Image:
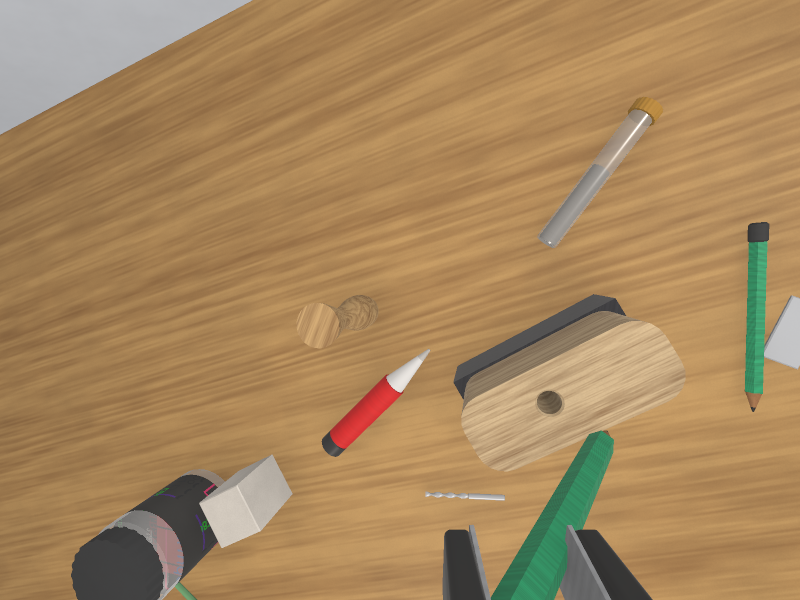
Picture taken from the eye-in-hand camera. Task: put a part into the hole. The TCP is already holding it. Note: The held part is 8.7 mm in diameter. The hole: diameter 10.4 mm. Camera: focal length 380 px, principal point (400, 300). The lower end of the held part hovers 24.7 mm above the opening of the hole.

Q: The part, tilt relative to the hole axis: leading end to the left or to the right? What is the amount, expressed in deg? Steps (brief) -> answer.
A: Leading end at (606, 431)
50 mm back along its center line: (575, 494)
If it were straight, that would be at (674, 517)
The difference has a component of 93.3 px to the left
At about 4.46 px/mm, that's 93.3 / 4.46 = 20.9 mm
Its back end leans asin(20.9 / 50) = 25° that way, so its leading end points to the right
Final answer: 25° right
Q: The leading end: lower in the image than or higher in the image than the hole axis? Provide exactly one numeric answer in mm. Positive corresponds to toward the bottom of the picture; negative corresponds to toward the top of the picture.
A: 1.1
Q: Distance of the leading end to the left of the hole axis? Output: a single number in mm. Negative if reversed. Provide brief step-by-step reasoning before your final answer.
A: Leading end at (606, 431), hole at (549, 403)
Gap along the axis ≈ 24.7 mm
Pushed straight in, it lands at (588, 408)
Its miss has a component of 38.7 px to the right
Scale that way ≈ 2.48 px/mm
Offset = 38.7 / 2.48 = 15.6 mm
Final answer: -15.6
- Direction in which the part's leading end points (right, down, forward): [0.60, -0.05, 0.80]
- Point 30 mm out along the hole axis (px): (564, 430)
